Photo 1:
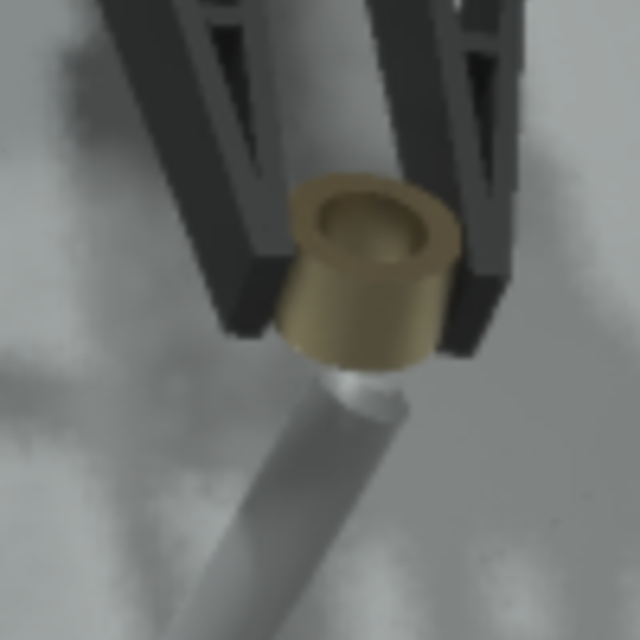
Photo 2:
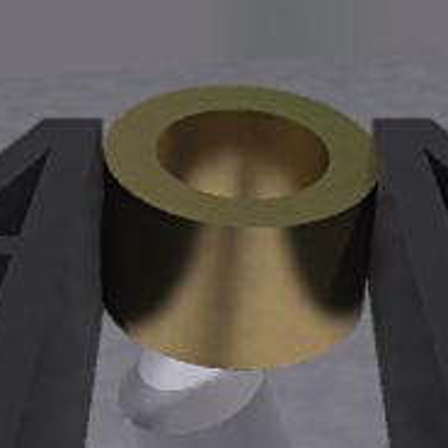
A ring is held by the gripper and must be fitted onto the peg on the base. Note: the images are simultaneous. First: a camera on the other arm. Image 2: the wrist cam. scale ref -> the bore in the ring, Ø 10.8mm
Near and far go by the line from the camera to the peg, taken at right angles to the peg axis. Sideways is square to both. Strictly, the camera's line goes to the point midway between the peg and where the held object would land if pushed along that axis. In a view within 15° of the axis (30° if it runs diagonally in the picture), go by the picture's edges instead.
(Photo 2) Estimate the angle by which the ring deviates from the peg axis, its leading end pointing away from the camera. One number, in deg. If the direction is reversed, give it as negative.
-1

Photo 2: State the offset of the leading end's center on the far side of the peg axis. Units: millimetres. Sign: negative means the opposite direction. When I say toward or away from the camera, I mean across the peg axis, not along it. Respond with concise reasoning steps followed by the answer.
Photo 2: leading end at x=231, y=293, peg at x=183, y=358
Photo 1: leading end at x=353, y=318, peg at x=372, y=372
Let g be the gap along the axis, d the offset away from photo 2's camera, and s the offset to the right in photo 2
s ≈ 4.3 mm
In photo 2 it looks 2.9 mm out along the axis: 0.77 g + 0.64 d - 0.01 s = 2.9
In photo 1 it looks 3.5 mm out along the axis: 0.9 g - 0.33 d - 0.27 s = 3.5
Solving: g = 4.8 mm, d = -1.1 mm
Final answer: -1.1

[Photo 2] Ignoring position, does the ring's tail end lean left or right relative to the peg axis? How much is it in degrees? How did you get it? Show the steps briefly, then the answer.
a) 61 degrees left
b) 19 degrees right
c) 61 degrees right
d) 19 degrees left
Leading end at x=231, y=293
10 mm back along its center line: x=242, y=161
If it were straight, that would be at x=192, y=173
The difference has a component of 51.5 px right
At about 16.28 px/mm, that's 51.5 / 16.28 = 3.2 mm
Its tail end leans asin(3.2 / 10) = 19° that way, so its leading end points left
Final answer: b

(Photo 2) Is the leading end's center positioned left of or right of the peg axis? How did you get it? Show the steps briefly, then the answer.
Leading end at x=231, y=293, peg at x=183, y=358
Gap along the axis ≈ 4.7 mm
Pushed straight on, it lands at x=249, y=347
Its miss has a component of 66.0 px right
Scale that way ≈ 15.25 px/mm
Offset = 66.0 / 15.25 = 4.3 mm
Final answer: Right
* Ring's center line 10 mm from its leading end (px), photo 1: x=371, y=231
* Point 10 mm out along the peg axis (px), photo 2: x=142, y=243
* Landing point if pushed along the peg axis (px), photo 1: x=331, y=358
